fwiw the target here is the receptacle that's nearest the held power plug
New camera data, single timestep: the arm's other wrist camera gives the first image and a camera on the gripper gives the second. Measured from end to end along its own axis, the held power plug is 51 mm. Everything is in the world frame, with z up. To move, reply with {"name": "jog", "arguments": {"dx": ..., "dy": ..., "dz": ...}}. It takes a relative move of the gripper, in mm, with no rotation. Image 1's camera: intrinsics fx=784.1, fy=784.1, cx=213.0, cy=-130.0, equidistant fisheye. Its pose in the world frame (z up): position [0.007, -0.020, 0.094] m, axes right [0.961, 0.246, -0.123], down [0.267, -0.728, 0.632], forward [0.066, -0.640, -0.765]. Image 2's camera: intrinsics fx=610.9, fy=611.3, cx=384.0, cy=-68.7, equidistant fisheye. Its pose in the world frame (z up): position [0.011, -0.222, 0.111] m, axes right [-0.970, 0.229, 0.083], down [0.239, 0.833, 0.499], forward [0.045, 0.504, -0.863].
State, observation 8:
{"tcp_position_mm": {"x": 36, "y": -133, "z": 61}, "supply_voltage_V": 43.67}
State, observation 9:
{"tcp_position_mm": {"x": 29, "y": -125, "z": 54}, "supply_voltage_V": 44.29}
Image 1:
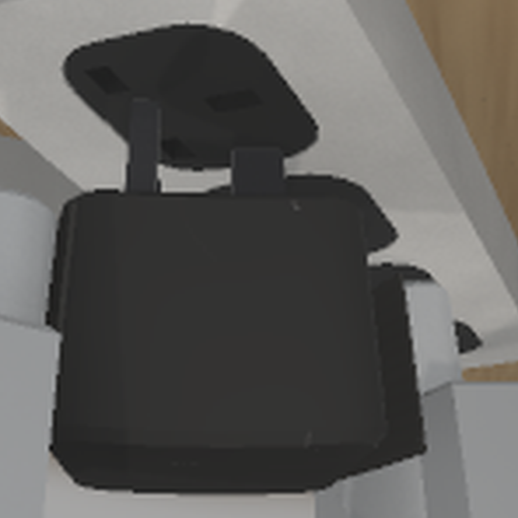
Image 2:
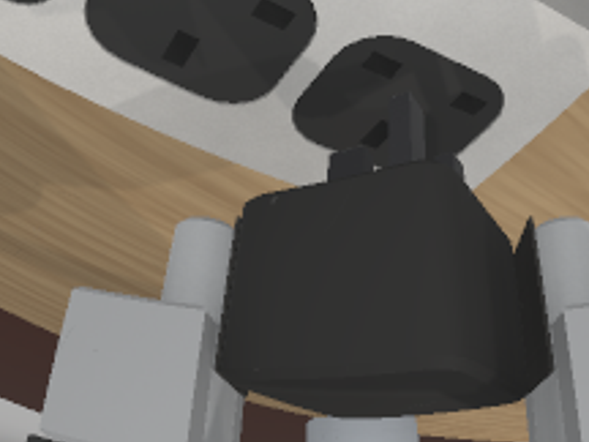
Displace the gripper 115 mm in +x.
{"name": "jog", "arguments": {"dx": 115, "dy": 0, "dz": 0}}
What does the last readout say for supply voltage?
44.29 V
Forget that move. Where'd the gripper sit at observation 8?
{"x": 36, "y": -133, "z": 61}
